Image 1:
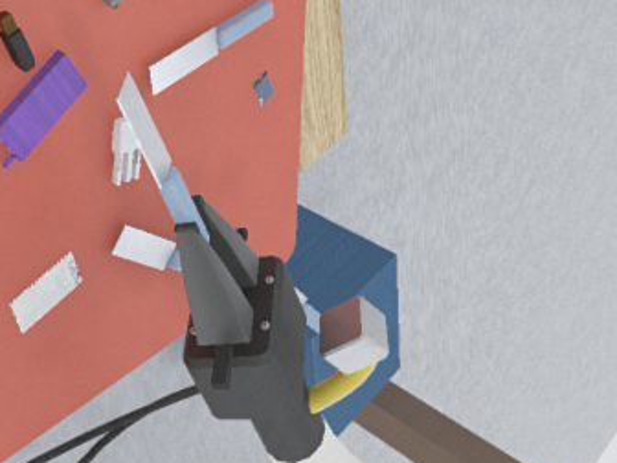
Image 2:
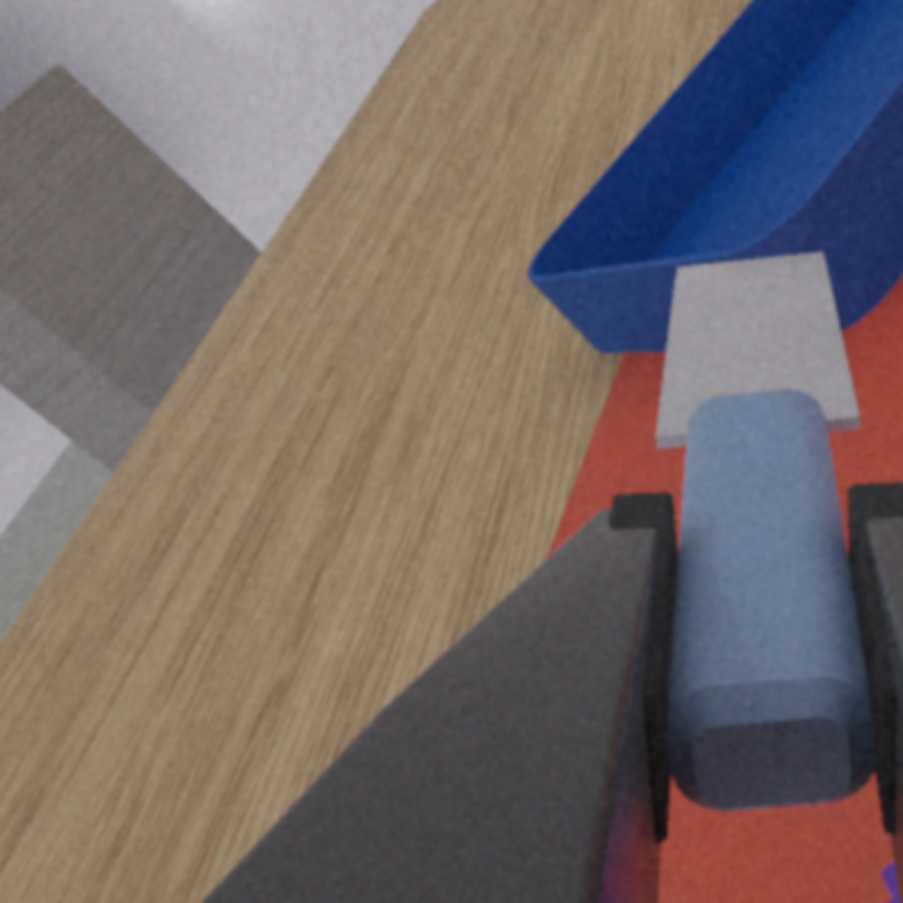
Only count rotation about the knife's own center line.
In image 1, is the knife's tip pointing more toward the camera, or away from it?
Toward
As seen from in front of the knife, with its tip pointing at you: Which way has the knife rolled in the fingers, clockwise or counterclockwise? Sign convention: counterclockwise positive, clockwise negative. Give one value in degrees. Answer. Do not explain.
-3
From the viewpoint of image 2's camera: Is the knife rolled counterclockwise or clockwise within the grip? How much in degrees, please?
Counterclockwise, 3 degrees
